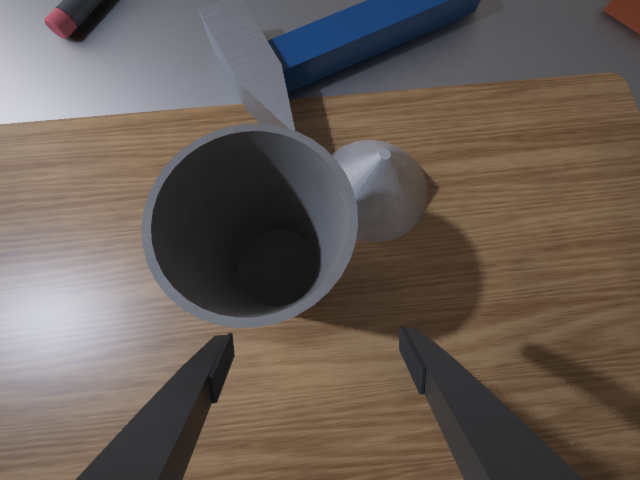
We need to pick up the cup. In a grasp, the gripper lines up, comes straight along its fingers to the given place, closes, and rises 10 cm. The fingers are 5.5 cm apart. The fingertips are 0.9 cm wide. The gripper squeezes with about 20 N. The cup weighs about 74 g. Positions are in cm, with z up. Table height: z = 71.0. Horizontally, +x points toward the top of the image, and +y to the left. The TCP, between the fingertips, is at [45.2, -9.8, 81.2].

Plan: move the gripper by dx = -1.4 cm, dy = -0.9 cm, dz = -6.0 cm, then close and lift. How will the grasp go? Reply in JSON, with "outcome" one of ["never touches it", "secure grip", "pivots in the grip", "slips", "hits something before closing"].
{"outcome": "never touches it"}

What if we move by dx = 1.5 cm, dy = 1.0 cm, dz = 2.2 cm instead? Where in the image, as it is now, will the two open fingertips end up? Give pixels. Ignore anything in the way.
[185, 288] and [379, 281]

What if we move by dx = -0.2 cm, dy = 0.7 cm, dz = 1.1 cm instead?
[201, 350] and [383, 343]
